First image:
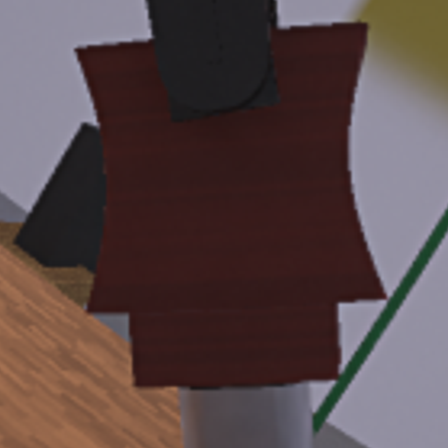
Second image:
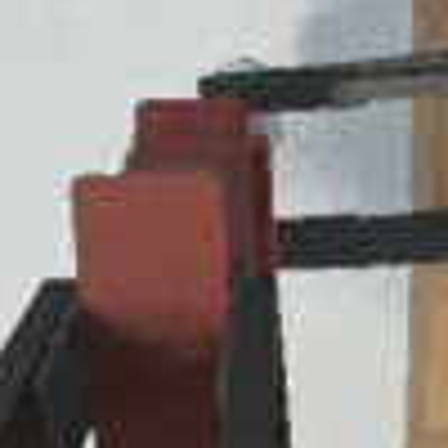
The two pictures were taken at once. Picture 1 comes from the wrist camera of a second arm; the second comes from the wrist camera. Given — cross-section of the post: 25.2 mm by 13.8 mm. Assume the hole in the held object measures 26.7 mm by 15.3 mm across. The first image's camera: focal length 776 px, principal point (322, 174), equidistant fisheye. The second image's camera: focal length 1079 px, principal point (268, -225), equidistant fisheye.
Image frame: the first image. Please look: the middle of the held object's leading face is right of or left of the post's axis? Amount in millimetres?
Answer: right, 0.2 mm
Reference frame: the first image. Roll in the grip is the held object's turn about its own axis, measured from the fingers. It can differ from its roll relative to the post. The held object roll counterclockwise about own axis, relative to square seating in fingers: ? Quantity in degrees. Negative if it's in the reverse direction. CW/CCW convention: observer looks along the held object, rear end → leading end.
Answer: 0
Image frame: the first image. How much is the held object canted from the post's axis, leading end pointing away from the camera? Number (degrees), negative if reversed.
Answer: 0
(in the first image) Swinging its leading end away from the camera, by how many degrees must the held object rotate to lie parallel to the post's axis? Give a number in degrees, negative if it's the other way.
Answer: 0
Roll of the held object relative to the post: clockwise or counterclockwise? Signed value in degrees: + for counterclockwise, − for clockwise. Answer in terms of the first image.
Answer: 0
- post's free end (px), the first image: (243, 381)
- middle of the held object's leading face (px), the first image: (243, 373)
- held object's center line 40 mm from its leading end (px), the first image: (229, 161)
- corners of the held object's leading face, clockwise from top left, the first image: (131, 388), (165, 365), (341, 357), (339, 380)
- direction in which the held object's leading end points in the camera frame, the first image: [0.07, 0.99, -0.08]
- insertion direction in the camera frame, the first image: [0.07, 0.99, -0.08]
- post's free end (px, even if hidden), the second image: (207, 223)
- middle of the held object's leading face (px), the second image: (207, 224)
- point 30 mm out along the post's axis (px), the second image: (187, 278)
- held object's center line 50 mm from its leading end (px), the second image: (170, 329)
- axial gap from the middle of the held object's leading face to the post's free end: 1.7 mm
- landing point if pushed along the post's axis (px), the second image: (208, 221)
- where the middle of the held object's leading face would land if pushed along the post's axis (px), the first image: (244, 381)
